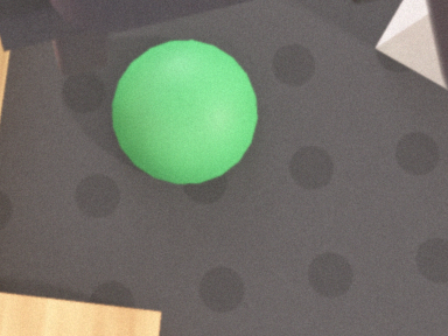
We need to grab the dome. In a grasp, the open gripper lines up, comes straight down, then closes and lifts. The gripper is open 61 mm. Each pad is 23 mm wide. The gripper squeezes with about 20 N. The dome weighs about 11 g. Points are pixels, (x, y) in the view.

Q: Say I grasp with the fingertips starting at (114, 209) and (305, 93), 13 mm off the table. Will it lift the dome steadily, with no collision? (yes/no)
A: no
